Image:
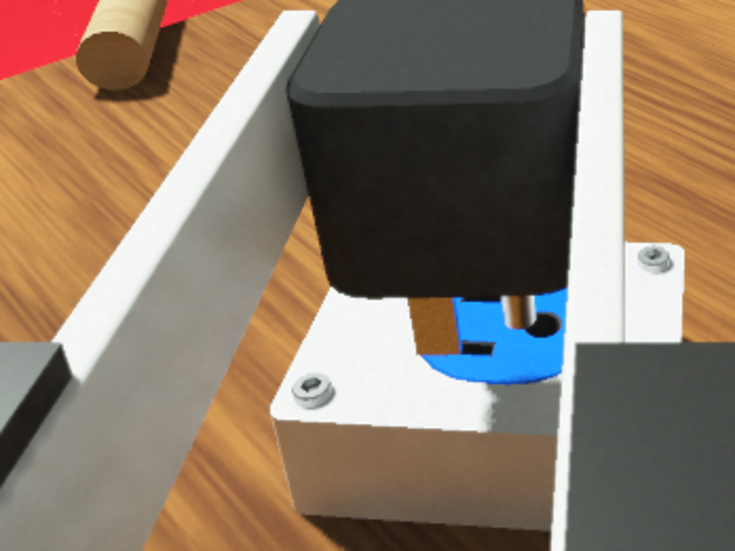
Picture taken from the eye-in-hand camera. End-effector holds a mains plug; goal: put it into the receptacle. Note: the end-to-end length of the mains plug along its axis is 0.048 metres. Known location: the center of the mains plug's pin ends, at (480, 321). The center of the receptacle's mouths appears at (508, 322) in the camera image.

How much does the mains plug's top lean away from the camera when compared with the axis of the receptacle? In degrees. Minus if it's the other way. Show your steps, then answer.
Lower end at (480, 321)
30 mm back along its center line: (459, 152)
If it were straight, that would be at (463, 151)
The difference has a component of 1.0 px toward the camera
At about 3.95 px/mm, that's 1.0 / 3.95 = 0.3 mm
Its top leans asin(0.3 / 30) = 1° that way, so its lower end points away from the camera
Answer: -1
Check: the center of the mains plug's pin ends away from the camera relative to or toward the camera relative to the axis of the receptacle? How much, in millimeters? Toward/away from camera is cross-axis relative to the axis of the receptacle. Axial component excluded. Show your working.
Lower end at (480, 321), receptacle at (508, 322)
Gap along the axis ≈ 13.4 mm
Pushed straight in, it lands at (487, 388)
Its miss has a component of 62.6 px toward the camera
Scale that way ≈ 4.37 px/mm
Offset = 62.6 / 4.37 = 14.3 mm
Answer: toward, 14.3 mm
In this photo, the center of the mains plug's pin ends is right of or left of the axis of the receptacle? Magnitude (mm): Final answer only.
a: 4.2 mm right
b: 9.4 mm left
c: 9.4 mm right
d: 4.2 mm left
d
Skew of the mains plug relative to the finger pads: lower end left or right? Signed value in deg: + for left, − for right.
-2
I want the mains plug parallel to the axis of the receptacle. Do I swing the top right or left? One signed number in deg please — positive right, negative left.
1
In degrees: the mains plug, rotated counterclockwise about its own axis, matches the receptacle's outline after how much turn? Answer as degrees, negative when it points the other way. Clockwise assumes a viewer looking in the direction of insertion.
-5
